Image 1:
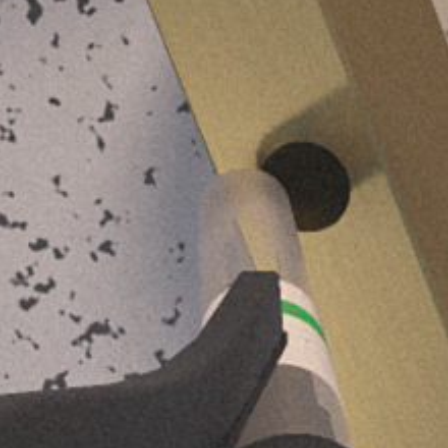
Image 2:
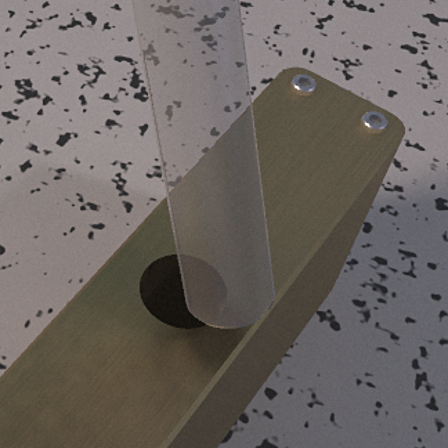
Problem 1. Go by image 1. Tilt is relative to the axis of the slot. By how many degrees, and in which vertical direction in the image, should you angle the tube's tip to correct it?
3° up
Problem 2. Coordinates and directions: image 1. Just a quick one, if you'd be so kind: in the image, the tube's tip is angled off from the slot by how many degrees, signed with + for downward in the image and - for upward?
+3°
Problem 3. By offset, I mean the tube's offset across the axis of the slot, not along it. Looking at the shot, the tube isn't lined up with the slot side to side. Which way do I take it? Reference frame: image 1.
Right
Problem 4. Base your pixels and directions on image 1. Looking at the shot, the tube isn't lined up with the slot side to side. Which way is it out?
Left
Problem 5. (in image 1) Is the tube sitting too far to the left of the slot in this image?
Yes
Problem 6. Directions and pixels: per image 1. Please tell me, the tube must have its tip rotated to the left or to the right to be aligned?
To the right.
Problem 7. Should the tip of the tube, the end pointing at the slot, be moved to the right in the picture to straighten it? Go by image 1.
Yes
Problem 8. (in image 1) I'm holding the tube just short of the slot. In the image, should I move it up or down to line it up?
up
